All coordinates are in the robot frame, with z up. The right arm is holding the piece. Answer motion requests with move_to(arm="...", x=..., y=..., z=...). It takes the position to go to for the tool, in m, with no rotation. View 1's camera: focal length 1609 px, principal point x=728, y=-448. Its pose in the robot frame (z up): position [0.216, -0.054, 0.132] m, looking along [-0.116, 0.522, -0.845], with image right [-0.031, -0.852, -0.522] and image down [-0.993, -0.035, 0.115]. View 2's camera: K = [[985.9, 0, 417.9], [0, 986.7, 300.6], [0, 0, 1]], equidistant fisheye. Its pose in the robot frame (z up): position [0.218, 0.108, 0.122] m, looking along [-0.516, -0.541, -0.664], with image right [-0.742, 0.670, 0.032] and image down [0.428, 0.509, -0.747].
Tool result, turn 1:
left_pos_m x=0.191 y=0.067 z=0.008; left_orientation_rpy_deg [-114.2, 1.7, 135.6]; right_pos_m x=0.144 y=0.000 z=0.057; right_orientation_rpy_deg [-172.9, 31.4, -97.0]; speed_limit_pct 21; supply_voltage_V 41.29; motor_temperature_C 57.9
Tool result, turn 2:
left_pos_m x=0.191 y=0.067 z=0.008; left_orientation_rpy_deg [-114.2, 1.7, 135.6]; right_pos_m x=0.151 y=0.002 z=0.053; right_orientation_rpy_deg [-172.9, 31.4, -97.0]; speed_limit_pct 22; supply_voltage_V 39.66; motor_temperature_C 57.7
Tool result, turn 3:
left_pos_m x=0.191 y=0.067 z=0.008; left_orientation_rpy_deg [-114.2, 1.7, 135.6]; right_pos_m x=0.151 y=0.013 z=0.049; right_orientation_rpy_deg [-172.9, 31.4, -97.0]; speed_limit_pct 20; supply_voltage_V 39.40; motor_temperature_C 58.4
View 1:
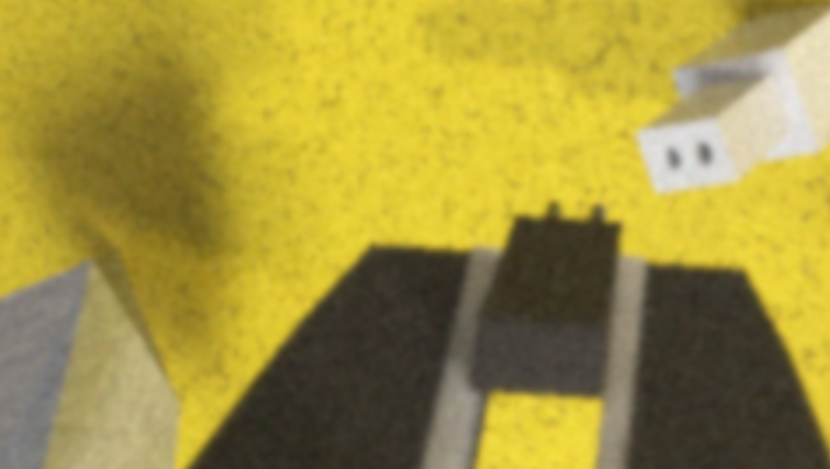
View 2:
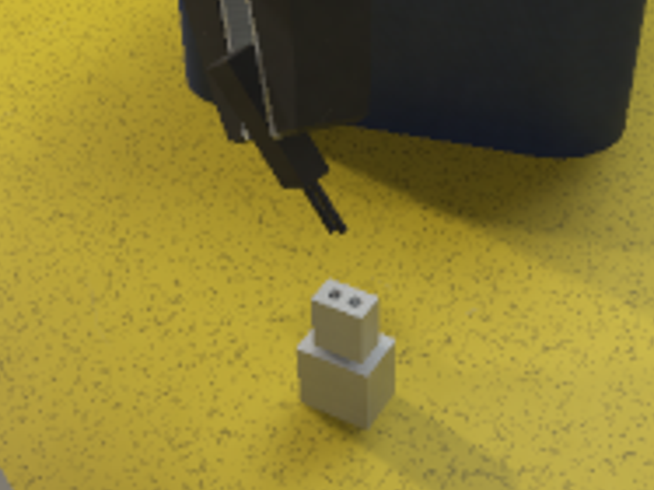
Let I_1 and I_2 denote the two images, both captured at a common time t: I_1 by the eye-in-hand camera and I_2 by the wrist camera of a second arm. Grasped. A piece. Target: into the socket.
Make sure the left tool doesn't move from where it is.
move_to(arm="left", x=0.191, y=0.067, z=0.008)
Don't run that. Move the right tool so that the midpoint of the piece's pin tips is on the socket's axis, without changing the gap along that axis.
move_to(arm="right", x=0.149, y=0.012, z=0.049)
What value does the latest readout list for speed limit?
20%
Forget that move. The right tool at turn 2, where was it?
x=0.151 y=0.002 z=0.053
